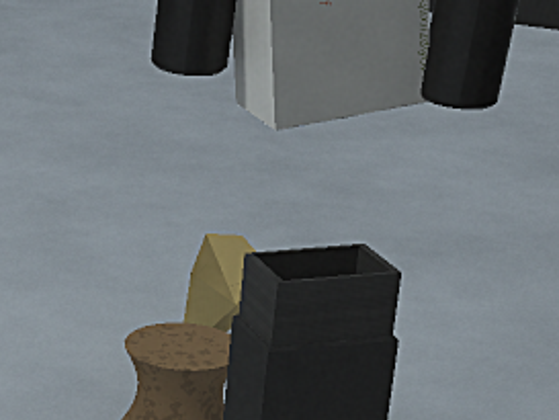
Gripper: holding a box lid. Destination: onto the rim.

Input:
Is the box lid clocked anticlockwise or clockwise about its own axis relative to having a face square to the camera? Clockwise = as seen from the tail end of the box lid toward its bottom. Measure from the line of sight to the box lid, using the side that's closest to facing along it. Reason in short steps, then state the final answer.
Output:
Across its bottom, its midline runs from (255, 117) to (404, 89)
Square to the camera, that would run from (250, 109) to (412, 97)
So it's rolled about 22° anticlockwise
Final answer: Anticlockwise

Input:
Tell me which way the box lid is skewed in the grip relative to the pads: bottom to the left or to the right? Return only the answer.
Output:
Right

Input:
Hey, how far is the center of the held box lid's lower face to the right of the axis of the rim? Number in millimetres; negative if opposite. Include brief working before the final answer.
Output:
Bottom at (330, 103), rim at (322, 262)
Gap along the axis ≈ 28.9 mm
Pushed straight on, it lands at (312, 263)
Its miss has a component of 9.9 px to the left
Scale that way ≈ 5.72 px/mm
Offset = 9.9 / 5.72 = 1.7 mm
Final answer: -1.7

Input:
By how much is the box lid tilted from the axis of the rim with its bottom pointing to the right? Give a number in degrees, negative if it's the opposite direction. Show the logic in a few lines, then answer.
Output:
Bottom at (330, 103)
10 mm back along its center line: (329, 44)
If it were straight, that would be at (337, 44)
The difference has a component of 8.1 px to the left
At about 6.09 px/mm, that's 8.1 / 6.09 = 1.3 mm
Its tail end leans asin(1.3 / 10) = 7° that way, so its bottom points to the right
Final answer: 7

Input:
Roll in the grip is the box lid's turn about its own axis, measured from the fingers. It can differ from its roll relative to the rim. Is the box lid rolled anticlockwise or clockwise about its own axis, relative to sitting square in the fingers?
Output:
Anticlockwise

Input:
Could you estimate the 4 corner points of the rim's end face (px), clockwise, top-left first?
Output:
(244, 253), (364, 243), (401, 272), (277, 283)

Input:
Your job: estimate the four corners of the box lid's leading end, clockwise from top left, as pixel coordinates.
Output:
(236, 104), (382, 77), (429, 102), (275, 131)

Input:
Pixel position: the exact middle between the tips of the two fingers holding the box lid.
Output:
(320, 82)

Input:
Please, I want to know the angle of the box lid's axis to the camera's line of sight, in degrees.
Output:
74 deg

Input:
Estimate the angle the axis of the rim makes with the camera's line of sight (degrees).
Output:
70 deg

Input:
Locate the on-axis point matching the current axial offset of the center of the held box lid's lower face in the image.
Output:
(341, 102)
